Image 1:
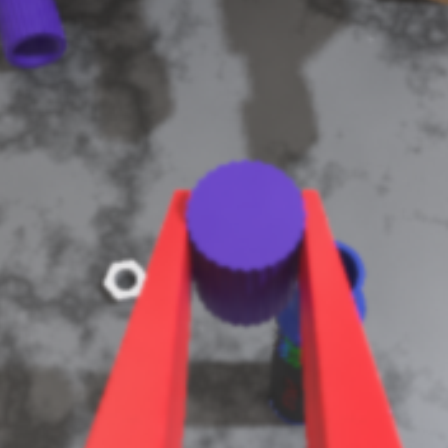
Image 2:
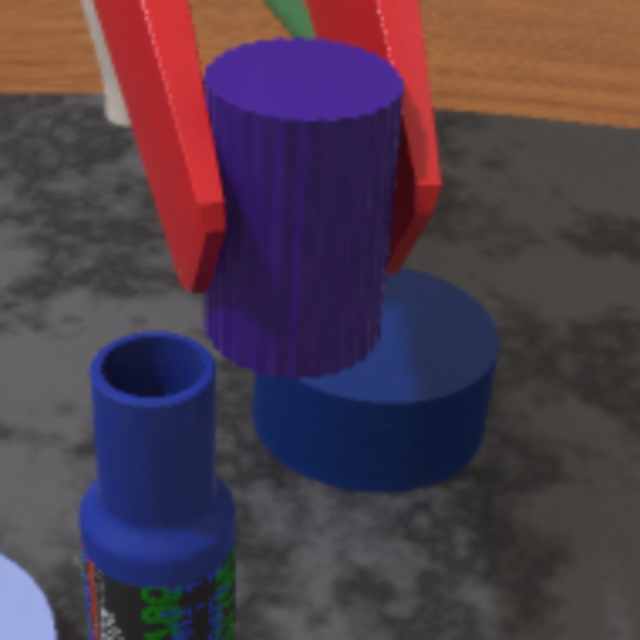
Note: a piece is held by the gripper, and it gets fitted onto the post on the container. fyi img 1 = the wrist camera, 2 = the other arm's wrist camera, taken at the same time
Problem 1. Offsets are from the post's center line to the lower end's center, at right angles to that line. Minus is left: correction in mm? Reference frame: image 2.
-13 mm
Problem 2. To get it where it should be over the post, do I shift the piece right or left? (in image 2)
left
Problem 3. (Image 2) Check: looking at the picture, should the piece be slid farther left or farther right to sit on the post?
Farther left
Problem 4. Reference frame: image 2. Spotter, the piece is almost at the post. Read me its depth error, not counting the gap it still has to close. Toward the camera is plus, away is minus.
-5 mm
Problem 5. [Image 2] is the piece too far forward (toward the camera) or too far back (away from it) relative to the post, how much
too far back, 5 mm
